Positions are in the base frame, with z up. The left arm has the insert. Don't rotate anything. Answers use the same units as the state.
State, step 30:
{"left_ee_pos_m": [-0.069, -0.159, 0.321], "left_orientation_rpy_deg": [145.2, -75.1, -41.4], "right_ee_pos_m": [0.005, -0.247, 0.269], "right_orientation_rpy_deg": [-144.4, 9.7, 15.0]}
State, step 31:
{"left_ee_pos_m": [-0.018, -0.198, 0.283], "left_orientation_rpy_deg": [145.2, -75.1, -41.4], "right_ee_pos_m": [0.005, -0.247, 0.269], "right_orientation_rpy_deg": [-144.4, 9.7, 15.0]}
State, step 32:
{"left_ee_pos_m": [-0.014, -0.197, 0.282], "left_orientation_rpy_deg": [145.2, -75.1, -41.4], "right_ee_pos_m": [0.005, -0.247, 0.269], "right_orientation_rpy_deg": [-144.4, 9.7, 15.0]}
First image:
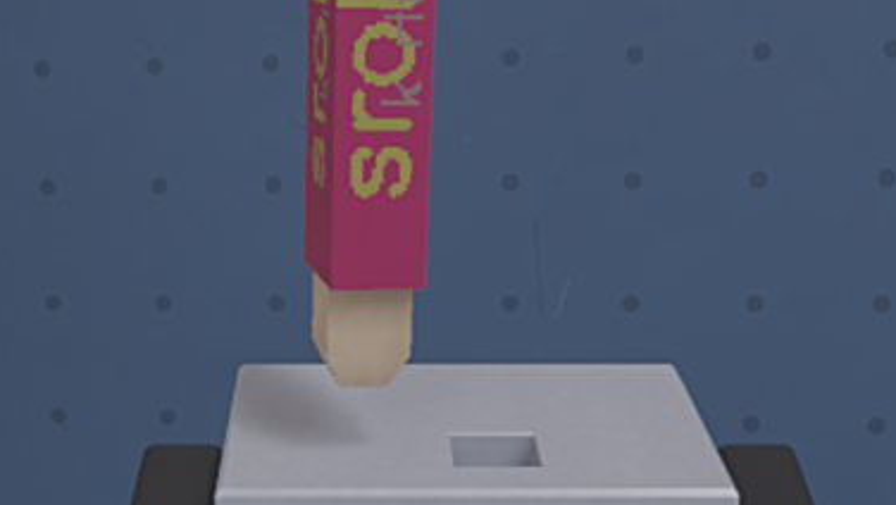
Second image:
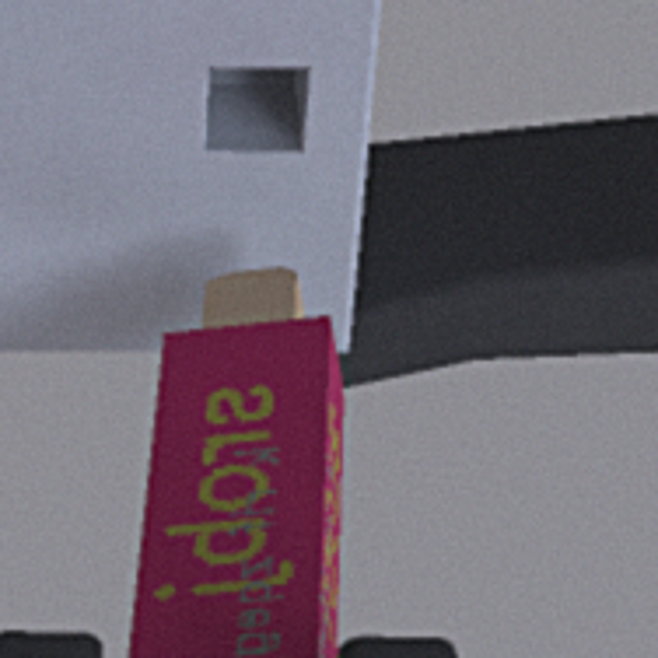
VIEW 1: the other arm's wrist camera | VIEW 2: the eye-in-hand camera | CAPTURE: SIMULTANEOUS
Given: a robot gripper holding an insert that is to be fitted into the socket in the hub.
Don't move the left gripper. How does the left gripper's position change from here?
[0.000, 0.000, 0.000]
